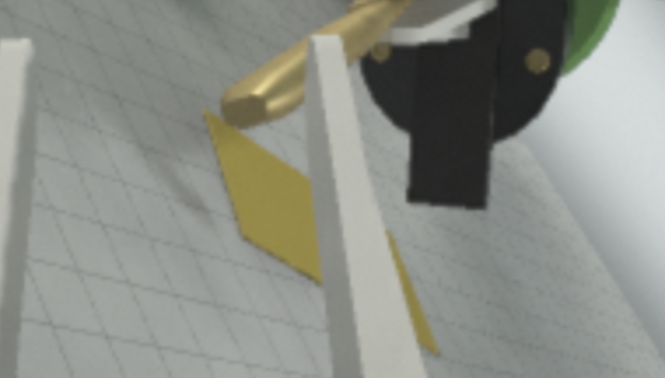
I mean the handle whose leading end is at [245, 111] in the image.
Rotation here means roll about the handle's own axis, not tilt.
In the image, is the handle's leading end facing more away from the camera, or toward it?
toward
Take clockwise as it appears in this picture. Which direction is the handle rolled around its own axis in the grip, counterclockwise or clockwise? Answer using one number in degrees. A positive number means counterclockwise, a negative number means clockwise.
+21
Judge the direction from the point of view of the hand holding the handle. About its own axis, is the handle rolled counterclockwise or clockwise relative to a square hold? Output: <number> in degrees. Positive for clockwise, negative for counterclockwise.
+21
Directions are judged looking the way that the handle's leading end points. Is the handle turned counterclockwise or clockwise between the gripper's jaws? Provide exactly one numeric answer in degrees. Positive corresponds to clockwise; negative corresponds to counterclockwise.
+21
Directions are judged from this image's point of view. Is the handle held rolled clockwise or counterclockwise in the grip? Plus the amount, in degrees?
counterclockwise, 21°
